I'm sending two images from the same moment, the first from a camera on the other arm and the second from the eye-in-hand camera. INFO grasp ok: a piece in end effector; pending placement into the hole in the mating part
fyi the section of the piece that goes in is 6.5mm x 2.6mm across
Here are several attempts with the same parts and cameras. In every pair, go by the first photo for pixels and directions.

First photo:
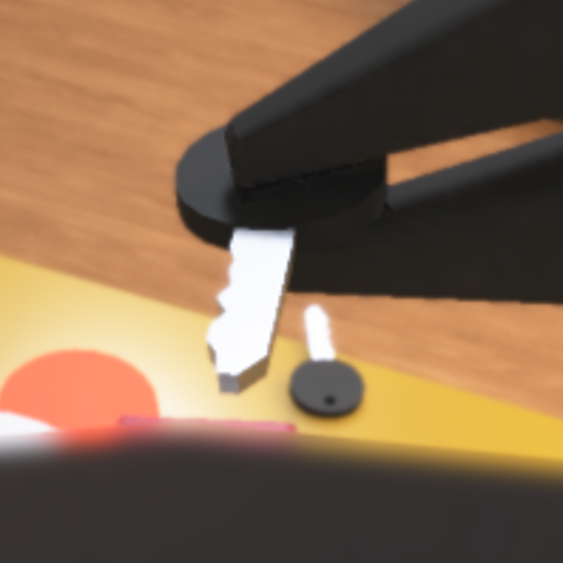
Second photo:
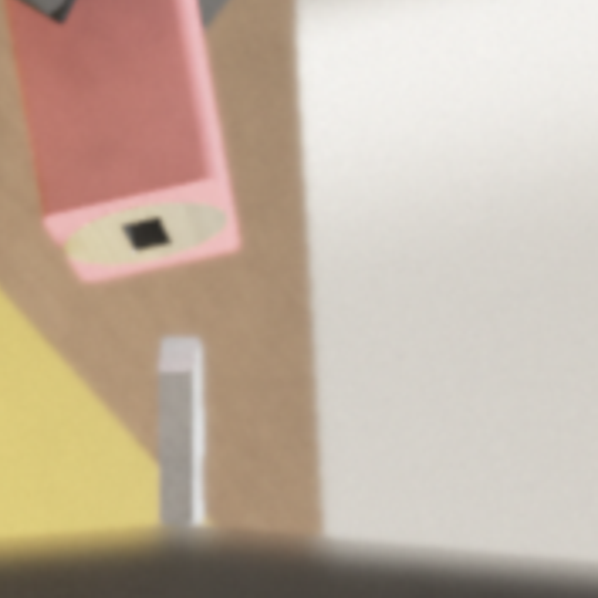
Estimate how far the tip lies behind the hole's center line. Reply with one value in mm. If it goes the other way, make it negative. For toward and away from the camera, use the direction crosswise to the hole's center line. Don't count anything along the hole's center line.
-1
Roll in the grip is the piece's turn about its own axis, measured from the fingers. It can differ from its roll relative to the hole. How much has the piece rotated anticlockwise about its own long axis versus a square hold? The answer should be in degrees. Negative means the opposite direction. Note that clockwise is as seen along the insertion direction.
6
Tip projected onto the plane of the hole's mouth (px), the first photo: [216, 453]
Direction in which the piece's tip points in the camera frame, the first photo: [-0.19, 0.75, -0.63]

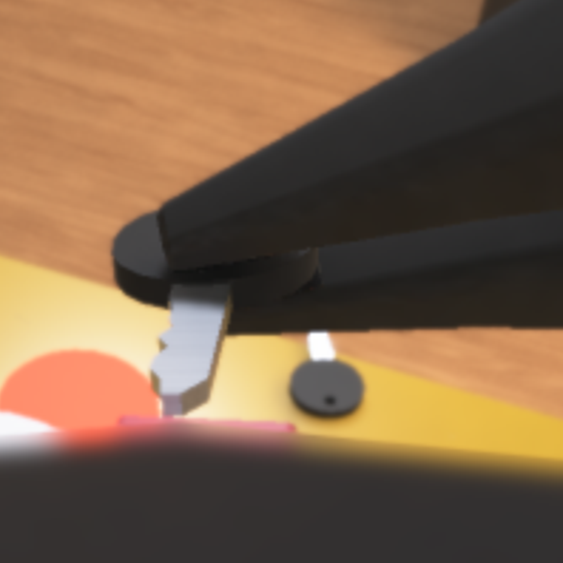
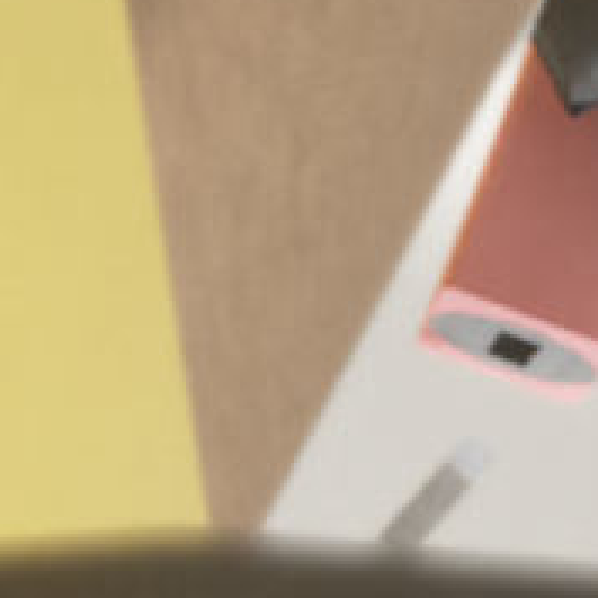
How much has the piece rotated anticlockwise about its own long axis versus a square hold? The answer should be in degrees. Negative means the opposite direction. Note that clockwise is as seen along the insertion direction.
2
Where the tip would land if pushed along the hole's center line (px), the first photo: [162, 454]
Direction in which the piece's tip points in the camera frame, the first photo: [-0.14, 0.62, -0.77]

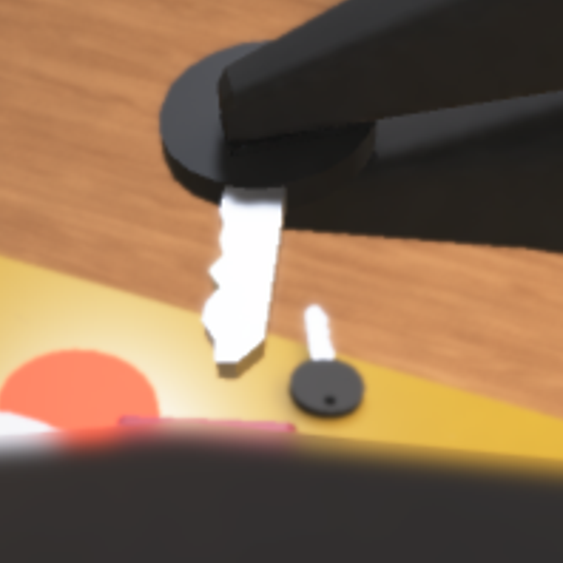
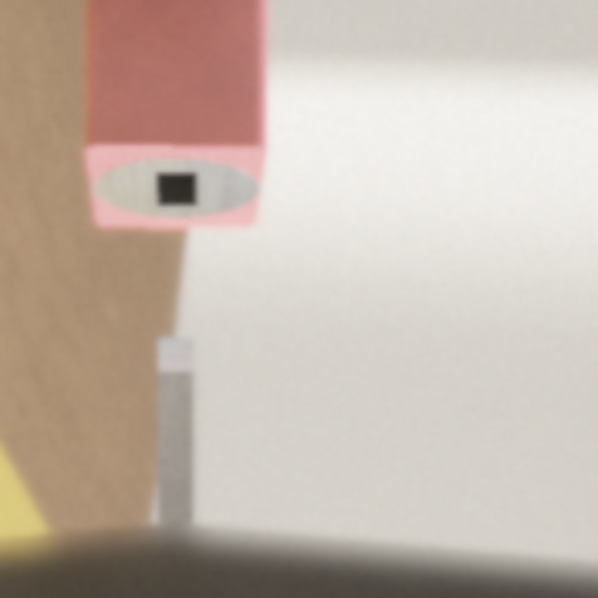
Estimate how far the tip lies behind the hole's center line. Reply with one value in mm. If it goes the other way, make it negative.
0
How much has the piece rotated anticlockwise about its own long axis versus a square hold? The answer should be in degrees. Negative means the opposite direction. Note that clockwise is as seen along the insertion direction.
0
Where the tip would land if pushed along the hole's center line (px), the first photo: [211, 461]
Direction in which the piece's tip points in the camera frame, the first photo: [-0.15, 0.86, -0.49]

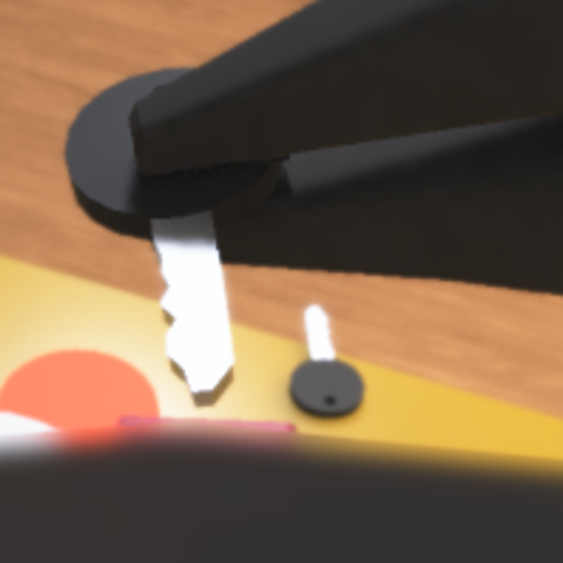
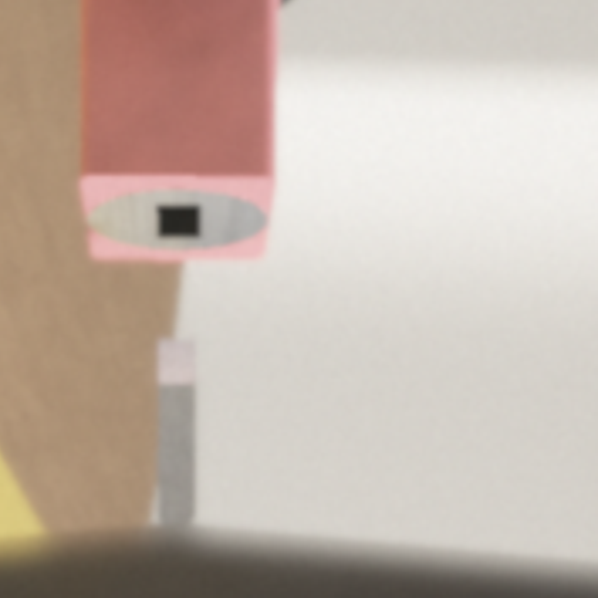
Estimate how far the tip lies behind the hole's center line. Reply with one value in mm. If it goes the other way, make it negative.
0
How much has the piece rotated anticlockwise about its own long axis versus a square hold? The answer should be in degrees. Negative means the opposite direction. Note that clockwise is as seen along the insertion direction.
0
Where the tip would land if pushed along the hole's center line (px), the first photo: [192, 460]
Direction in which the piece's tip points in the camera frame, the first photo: [0.08, 0.85, -0.52]
